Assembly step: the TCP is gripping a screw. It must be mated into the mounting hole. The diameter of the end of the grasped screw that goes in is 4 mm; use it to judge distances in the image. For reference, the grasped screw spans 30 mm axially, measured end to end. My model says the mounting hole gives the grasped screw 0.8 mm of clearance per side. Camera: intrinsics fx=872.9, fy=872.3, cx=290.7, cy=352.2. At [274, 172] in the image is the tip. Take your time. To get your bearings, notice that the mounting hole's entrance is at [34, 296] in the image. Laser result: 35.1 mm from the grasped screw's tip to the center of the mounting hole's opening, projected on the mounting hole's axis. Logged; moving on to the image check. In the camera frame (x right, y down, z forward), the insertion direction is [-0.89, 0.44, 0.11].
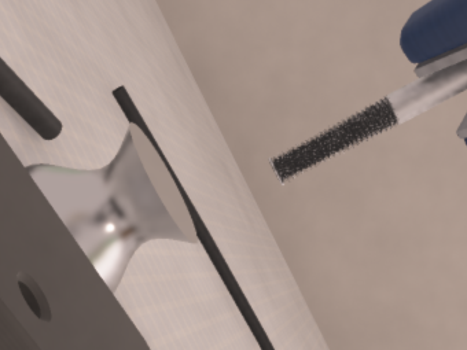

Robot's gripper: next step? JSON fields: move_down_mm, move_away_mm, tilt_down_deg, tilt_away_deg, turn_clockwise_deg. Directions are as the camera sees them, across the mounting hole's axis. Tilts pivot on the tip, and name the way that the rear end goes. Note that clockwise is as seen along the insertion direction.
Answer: {"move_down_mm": 0.0, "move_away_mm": 0.3, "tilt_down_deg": 0, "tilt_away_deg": 0, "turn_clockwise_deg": 0}
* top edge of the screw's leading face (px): [267, 157]
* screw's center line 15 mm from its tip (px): [383, 115]
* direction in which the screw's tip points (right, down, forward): [-0.89, 0.44, 0.11]
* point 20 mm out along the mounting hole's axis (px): [169, 226]
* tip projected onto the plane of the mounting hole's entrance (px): [34, 297]
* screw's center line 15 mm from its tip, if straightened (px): [383, 115]
